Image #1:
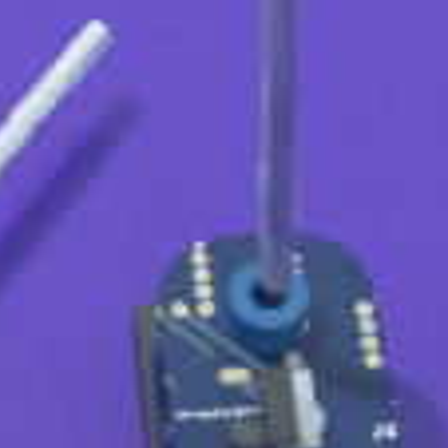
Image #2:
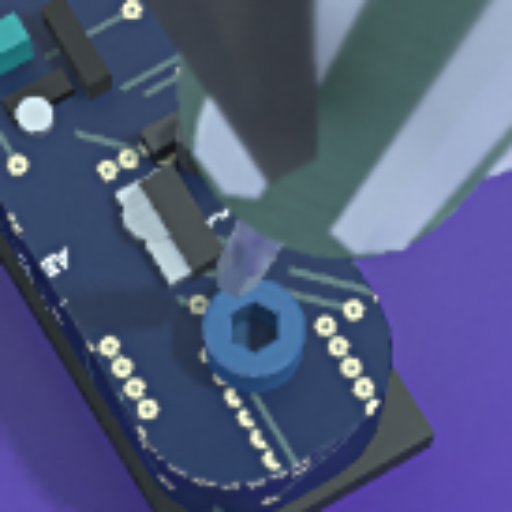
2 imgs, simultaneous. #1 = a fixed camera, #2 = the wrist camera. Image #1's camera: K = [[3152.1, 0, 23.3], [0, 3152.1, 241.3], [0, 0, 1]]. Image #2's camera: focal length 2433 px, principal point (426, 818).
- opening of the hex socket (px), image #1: (268, 292)
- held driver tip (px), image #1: (277, 282)
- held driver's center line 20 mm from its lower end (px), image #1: (279, 162)
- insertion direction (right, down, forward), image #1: [-0.01, 0.53, 0.84]
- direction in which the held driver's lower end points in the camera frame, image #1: [0.05, 0.66, 0.75]
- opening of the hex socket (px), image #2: (253, 325)
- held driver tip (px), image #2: (235, 275)
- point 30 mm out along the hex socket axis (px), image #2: (255, 213)
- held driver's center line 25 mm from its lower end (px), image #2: (272, 211)
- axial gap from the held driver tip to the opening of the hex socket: 6.8 mm
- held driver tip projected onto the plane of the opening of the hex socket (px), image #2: (236, 299)
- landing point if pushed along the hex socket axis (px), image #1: (273, 313)
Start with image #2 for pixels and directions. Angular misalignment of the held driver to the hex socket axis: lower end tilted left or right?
left
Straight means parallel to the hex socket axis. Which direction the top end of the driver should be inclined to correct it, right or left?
It should be inclined to the left.
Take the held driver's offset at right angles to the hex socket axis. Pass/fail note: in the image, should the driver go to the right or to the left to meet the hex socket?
To the right
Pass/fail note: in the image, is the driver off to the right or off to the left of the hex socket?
Off to the left
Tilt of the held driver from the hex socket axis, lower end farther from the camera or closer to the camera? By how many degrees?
6° farther
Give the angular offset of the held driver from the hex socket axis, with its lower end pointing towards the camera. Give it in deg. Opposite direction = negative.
-6
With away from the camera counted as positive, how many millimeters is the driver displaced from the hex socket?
2.4 mm
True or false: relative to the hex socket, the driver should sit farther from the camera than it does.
False
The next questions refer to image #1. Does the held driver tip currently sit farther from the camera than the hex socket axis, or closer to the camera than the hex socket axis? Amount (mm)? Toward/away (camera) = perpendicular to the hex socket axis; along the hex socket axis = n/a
2.8 mm closer
